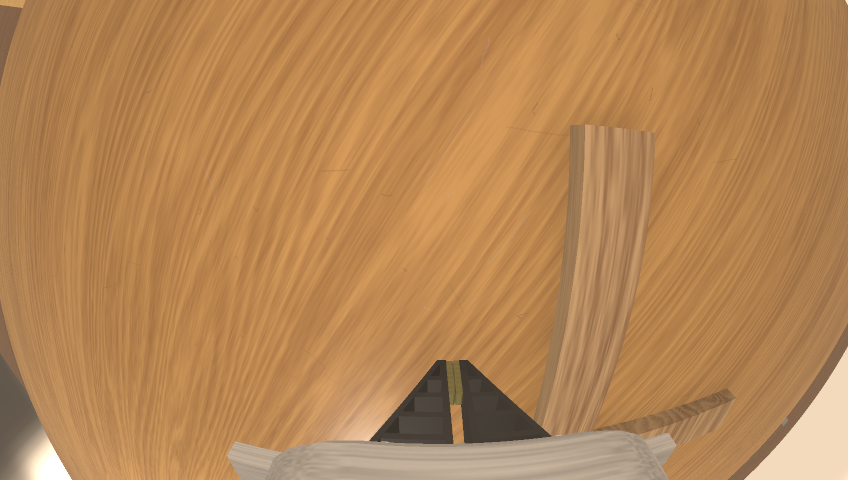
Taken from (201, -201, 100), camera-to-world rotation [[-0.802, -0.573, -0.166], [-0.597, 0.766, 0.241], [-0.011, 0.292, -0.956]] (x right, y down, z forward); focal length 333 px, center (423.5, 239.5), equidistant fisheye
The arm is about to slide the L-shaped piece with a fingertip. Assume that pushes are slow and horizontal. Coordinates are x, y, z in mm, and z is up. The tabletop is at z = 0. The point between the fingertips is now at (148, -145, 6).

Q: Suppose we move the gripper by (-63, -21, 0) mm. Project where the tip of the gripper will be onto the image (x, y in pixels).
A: (595, 393)

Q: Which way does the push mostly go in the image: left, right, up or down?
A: right

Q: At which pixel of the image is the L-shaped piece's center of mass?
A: (624, 395)

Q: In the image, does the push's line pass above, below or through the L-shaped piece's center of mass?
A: Through it

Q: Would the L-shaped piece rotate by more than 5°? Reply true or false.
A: false
